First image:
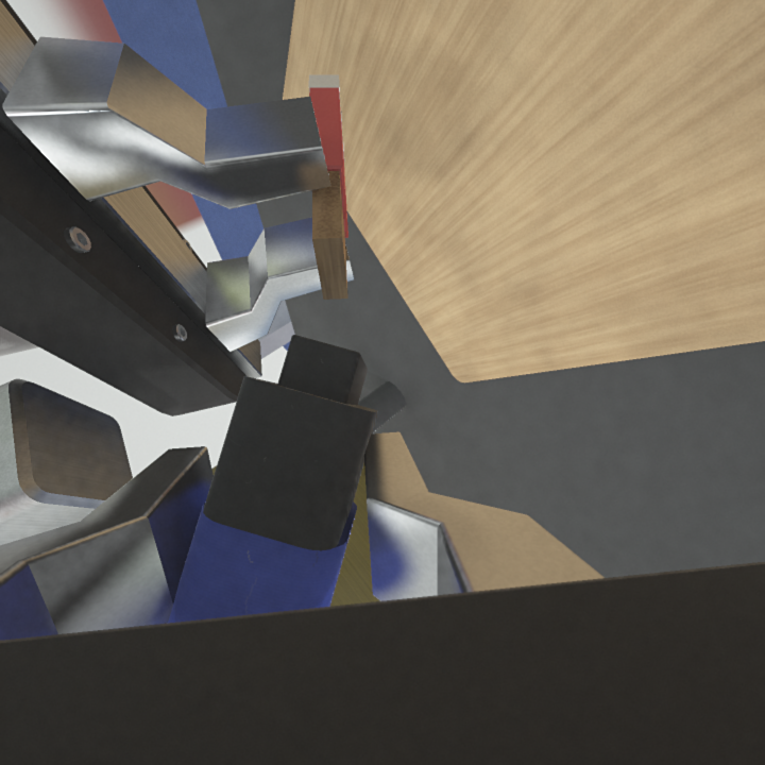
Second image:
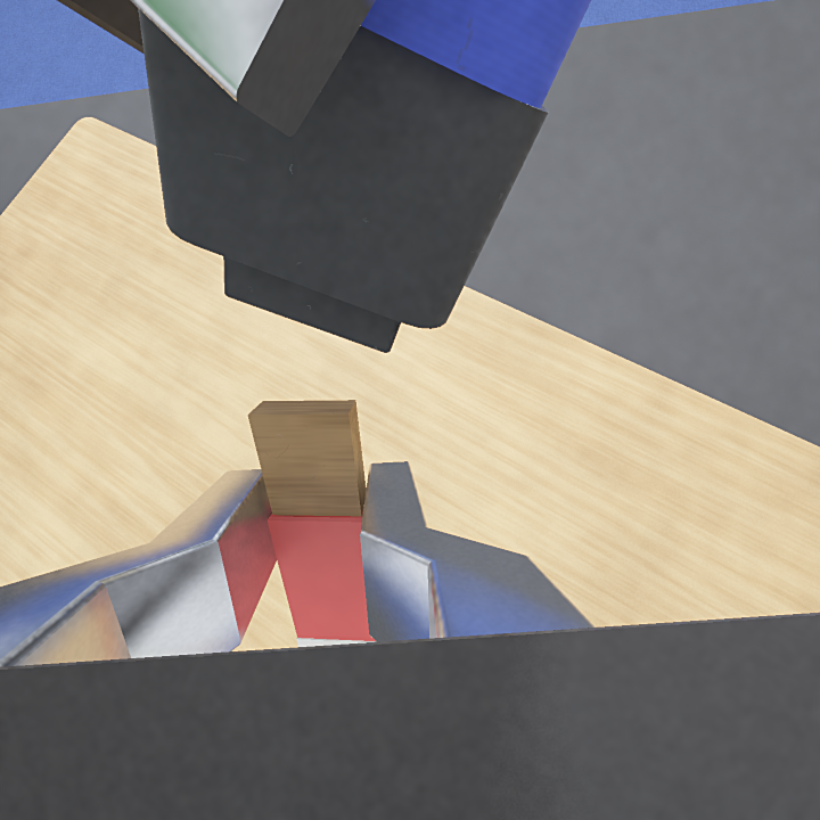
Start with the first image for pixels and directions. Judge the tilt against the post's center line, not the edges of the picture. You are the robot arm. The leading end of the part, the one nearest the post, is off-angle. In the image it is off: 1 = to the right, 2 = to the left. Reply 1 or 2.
1
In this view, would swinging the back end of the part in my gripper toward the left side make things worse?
Yes
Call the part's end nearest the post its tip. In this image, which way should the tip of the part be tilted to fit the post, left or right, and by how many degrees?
Left, 17 degrees
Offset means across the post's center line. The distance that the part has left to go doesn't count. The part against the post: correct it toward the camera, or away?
toward the camera
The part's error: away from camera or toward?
Away from the camera.
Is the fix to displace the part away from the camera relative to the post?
No
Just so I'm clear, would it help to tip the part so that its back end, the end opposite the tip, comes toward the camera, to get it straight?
Yes
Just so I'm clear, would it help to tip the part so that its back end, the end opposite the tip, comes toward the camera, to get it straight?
Yes
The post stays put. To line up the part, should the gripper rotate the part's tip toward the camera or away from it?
Rotate the tip 26° away from the camera.
